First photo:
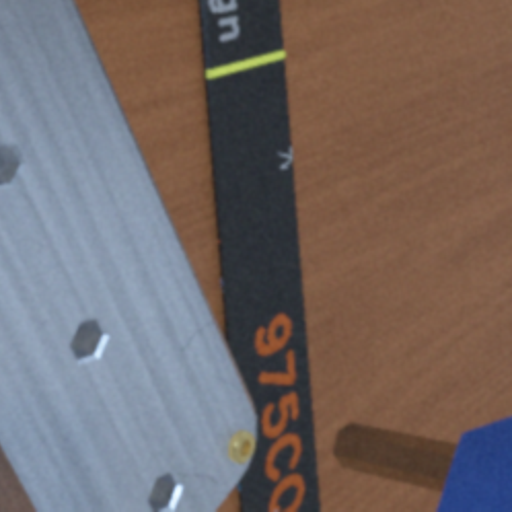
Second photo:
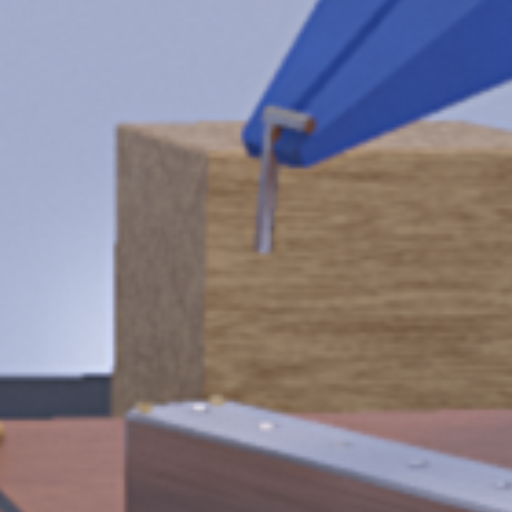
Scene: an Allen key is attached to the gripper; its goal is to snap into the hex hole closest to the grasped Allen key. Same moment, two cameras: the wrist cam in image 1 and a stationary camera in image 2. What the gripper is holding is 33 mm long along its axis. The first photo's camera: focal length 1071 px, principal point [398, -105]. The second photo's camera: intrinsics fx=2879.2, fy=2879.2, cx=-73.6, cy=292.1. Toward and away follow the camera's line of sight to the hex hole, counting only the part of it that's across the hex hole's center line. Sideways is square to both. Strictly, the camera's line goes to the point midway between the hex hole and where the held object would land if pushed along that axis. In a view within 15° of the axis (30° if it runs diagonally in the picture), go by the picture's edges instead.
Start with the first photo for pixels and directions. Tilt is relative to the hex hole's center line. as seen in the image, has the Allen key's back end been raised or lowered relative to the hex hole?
it's been raised.

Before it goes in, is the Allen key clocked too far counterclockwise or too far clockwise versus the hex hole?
counterclockwise

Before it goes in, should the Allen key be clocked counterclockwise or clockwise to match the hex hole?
clockwise

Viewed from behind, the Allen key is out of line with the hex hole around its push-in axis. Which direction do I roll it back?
Clockwise

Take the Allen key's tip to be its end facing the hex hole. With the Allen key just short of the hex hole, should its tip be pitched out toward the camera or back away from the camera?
Out toward the camera

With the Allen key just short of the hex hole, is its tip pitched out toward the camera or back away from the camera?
Back away from the camera

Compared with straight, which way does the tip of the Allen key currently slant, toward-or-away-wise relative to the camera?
Away from the camera

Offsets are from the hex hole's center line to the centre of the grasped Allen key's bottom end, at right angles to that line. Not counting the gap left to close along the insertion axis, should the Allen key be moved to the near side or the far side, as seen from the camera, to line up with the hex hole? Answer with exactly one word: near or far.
near

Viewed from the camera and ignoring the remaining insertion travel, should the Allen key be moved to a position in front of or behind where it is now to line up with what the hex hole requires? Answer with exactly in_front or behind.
in_front

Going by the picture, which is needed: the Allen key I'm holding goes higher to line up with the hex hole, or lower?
higher

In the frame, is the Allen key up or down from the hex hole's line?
It's down from the line in the frame.

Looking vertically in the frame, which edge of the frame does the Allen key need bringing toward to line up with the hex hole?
The top edge
